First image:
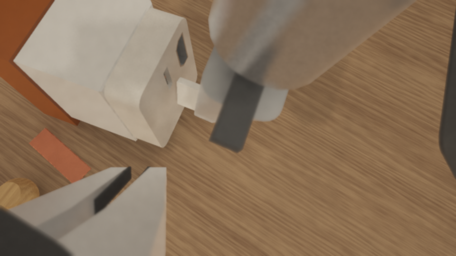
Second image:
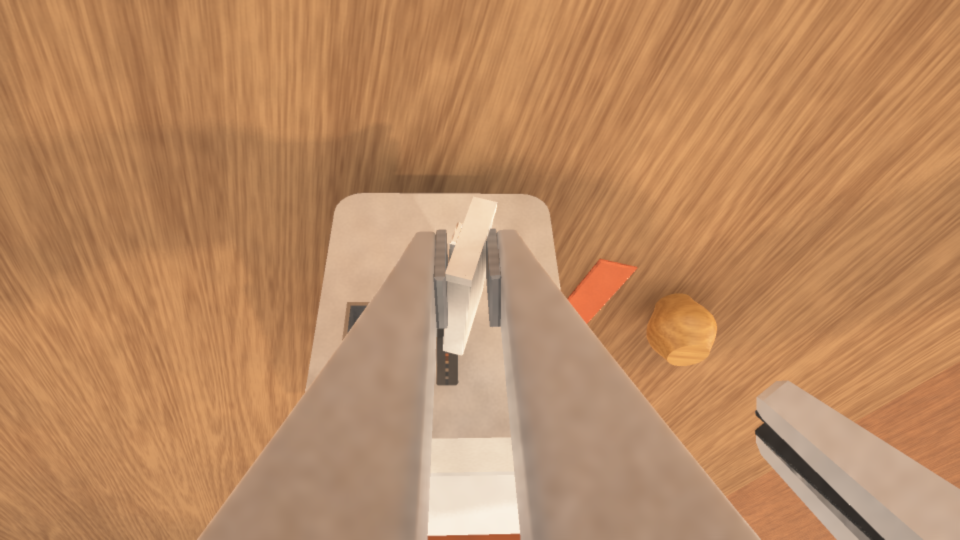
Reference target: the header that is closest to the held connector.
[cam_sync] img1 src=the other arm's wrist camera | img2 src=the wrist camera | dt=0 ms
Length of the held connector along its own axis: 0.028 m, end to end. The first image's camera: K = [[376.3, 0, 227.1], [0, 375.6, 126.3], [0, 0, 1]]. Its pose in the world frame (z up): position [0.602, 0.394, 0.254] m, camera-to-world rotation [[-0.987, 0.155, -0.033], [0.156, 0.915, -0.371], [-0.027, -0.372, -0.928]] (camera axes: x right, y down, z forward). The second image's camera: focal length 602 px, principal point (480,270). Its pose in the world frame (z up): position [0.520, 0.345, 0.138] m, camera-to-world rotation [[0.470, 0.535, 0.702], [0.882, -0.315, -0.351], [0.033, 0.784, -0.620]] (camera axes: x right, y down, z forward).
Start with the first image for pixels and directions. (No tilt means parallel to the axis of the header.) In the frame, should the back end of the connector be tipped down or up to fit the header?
up
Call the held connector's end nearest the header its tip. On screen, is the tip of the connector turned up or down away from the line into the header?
up
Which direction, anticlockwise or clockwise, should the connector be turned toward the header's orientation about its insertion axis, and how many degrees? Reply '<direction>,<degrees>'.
anticlockwise,16
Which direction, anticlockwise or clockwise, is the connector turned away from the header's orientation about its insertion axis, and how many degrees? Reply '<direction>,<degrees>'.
clockwise,16
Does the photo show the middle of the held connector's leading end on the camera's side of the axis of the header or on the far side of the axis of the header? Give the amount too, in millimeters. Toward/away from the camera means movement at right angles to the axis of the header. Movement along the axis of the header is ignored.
1.1 mm to the far side
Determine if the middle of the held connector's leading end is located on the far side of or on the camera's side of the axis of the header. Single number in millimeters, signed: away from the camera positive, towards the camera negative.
1.1
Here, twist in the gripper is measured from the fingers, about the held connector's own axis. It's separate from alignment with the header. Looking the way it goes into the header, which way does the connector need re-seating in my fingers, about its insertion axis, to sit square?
Counterclockwise
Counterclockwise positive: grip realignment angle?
+16°
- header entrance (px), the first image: (168,78)
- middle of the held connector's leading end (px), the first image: (178,90)
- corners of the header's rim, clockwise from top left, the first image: (167,66), (172,83), (169,90), (163,73)
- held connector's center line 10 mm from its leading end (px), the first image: (194,96)
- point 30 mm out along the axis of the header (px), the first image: (216,95)
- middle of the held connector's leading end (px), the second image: (463,318)
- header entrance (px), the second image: (447,347)
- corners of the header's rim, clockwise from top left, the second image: (436,312), (457,312), (458,385), (435,385)
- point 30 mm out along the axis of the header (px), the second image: (446,266)
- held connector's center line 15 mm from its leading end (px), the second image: (468,278)
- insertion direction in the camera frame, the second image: [-0.04, 0.62, 0.78]
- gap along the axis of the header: 7.7 mm
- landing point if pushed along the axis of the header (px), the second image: (463,337)
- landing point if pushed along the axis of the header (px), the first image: (166,86)
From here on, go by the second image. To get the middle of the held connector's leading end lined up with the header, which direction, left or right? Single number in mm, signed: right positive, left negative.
-3.7
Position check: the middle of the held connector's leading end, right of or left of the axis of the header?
right
